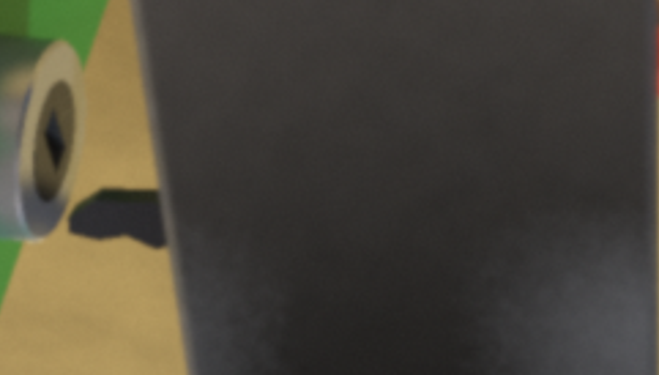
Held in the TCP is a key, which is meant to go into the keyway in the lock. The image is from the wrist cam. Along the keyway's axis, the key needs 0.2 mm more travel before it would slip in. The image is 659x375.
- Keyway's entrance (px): (54, 141)
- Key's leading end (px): (72, 218)
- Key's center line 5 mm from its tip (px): (120, 220)
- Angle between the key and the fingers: 86°
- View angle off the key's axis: 72°
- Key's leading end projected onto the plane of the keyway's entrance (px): (70, 218)

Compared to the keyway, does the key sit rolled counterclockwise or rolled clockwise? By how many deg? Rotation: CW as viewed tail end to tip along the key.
Clockwise, 26°

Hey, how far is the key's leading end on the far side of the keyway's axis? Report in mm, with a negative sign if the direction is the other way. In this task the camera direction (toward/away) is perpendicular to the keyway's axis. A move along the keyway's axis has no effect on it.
8.8

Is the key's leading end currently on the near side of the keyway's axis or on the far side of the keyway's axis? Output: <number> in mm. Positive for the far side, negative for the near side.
8.8

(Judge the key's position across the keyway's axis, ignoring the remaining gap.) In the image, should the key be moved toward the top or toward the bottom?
Top

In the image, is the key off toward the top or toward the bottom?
Bottom

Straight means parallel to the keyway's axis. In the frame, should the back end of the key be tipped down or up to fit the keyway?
down

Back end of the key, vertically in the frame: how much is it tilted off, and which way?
4°, up
